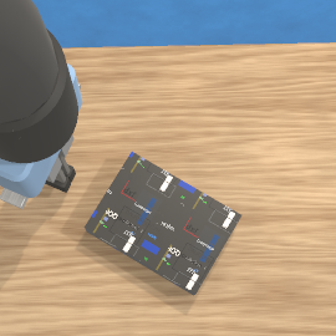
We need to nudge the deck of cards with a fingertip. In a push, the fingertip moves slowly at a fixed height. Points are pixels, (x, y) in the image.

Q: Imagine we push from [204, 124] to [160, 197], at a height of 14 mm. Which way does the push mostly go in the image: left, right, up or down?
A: down

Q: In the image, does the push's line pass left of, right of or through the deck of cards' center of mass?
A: Left of it

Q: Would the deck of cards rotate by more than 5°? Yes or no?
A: Yes
